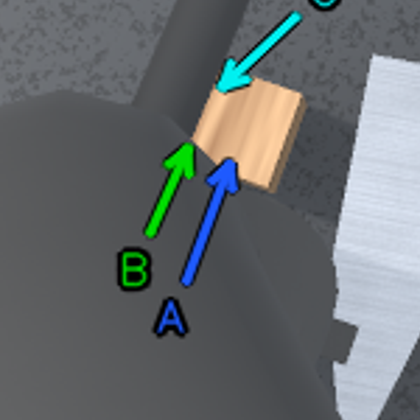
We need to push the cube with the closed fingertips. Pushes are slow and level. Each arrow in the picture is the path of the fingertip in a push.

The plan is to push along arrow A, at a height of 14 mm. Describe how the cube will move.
It slides along with almost no turn.
